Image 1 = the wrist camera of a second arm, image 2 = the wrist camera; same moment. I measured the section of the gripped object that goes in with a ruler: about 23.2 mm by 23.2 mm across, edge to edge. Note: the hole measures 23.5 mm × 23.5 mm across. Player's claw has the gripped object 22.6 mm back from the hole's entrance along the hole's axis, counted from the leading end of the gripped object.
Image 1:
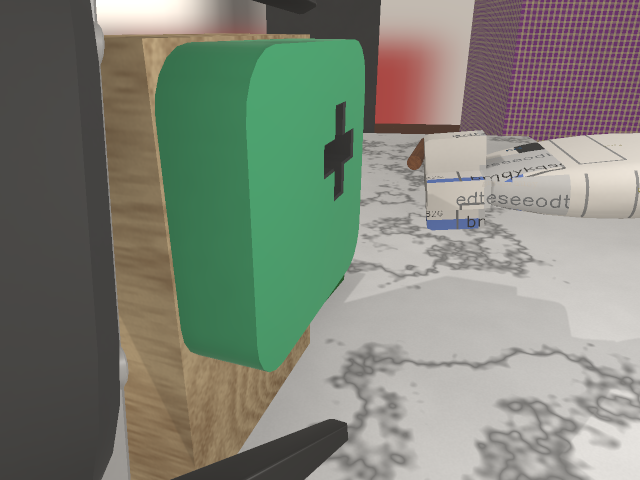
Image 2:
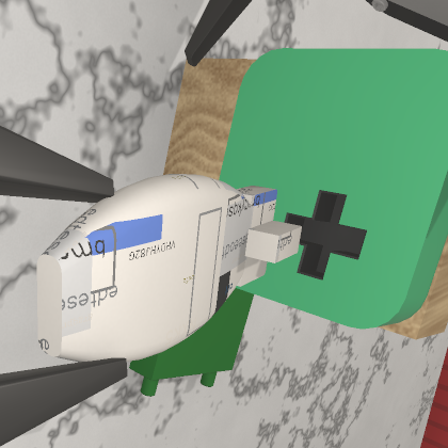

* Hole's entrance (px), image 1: (339, 151)
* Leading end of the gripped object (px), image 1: (425, 183)
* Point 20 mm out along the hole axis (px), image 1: (416, 158)
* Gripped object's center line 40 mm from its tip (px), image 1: (596, 173)
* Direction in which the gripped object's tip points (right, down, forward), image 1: [-0.98, 0.04, 0.18]
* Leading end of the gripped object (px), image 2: (260, 230)
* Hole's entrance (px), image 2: (320, 235)
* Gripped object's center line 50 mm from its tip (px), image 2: (146, 271)
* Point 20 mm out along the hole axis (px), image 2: (286, 232)
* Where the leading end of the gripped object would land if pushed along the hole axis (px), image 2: (300, 233)
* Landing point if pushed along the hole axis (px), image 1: (340, 174)
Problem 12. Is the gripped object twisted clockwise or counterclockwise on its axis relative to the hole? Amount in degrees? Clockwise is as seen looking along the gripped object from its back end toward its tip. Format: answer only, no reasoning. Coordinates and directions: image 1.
Counterclockwise, 1 deg
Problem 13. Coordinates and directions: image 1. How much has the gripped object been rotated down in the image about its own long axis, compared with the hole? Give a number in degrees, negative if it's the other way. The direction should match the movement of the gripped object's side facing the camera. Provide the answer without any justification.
1
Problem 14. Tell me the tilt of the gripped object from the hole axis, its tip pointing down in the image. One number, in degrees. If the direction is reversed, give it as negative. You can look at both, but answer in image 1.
9
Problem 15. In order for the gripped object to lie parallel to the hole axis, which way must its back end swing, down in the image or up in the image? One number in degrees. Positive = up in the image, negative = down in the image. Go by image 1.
-9
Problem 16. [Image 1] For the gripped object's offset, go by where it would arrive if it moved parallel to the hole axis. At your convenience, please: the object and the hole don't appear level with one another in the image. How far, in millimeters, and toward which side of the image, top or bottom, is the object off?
Toward the bottom, 5.8 mm
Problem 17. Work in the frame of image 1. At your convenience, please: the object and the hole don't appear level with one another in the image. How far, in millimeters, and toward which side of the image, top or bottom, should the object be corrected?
Toward the top, 5.8 mm
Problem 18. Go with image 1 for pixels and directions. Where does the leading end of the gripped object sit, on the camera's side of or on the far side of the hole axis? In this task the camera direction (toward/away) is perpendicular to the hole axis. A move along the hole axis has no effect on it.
Far side
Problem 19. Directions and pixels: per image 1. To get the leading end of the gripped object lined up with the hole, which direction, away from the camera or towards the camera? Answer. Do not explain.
Towards
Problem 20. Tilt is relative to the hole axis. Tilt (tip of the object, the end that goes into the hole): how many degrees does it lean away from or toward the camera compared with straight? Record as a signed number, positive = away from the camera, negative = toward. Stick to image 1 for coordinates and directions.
-9°
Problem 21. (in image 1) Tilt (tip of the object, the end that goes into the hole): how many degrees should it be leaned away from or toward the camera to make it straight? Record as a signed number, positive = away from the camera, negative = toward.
9°
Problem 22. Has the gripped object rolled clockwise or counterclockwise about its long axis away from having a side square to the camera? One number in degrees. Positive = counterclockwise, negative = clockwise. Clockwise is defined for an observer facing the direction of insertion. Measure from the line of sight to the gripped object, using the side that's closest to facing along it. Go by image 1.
17
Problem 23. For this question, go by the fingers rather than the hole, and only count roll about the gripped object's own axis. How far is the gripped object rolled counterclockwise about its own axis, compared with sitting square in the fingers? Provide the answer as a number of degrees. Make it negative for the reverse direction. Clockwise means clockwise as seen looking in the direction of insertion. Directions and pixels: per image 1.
-20
